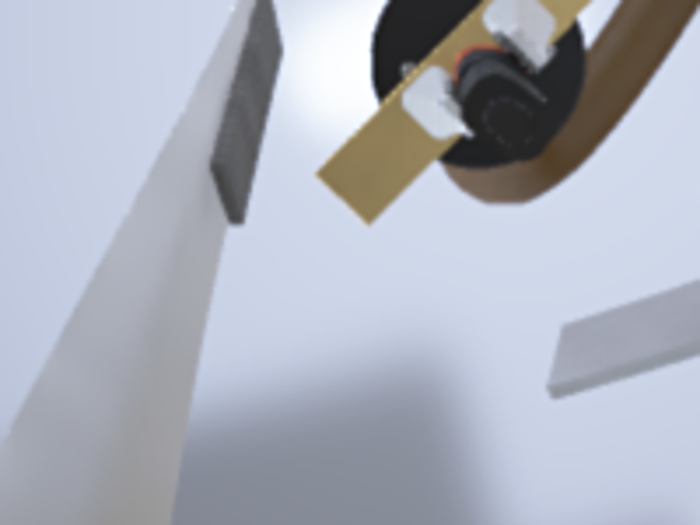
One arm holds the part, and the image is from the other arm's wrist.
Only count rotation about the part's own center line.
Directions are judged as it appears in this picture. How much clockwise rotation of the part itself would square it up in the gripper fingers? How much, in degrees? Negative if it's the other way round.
10
